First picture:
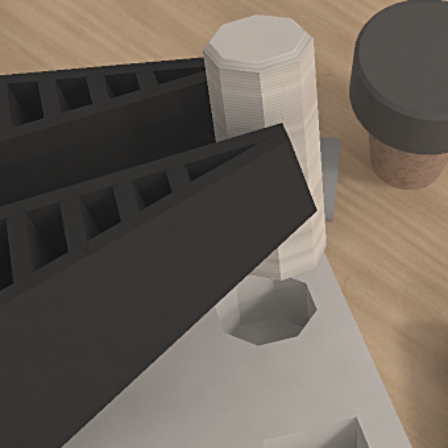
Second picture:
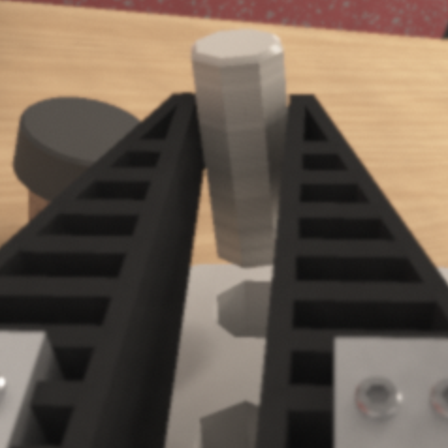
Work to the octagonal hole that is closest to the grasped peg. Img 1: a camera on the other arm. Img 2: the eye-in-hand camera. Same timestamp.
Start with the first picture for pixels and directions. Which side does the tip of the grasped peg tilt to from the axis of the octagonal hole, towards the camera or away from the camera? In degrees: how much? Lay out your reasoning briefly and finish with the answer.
If it were straight, the grasped peg would be seen about 47° from end-on
It's seen about 50° from end-on
Its tail end leans 50 - 47 = 3° away from the camera, so its tip points towards the camera
Answer: towards, 3°

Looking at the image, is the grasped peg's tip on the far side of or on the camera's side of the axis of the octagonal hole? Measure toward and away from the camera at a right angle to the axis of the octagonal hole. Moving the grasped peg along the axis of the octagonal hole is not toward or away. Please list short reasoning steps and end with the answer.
The first picture: tip at (279, 253), octagonal hole at (265, 307)
The second picture: tip at (256, 247), octagonal hole at (258, 307)
Let g be the gap along the axis, d the offset away from the first picture's camera, and s the offset to the right in the first picture
s ≈ 3.6 mm
In the first picture it looks 9.7 mm out along the axis: 0.7 g + 0.72 d - 0.01 s = 9.7
In the second picture it looks 0.2 mm across the axis (right is positive): -0.95 d + 0.3 s = 0.2
Solving: g = 13.0 mm, d = 0.9 mm
Answer: far side

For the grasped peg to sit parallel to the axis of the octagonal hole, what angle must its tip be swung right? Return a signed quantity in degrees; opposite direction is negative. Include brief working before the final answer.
Tip at (279, 253)
30 mm back along its center line: (265, 116)
If it were straight, that would be at (268, 121)
The difference has a component of 2.8 px left
At about 6.02 px/mm, that's 2.8 / 6.02 = 0.5 mm
Its tail end leans asin(0.5 / 30) = 1° that way, so its tip points right
Answer: -1
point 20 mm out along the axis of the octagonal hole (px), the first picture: (257, 230)
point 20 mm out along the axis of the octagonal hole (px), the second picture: (254, 229)
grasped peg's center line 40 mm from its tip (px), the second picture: (238, 67)
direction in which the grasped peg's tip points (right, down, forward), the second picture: [0.05, 0.87, 0.49]
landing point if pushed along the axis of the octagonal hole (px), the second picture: (258, 296)
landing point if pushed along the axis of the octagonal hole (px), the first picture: (283, 301)

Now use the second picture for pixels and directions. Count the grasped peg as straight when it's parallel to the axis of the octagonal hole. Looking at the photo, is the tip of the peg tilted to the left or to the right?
To the right.

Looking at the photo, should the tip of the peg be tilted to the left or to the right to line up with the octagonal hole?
To the left.
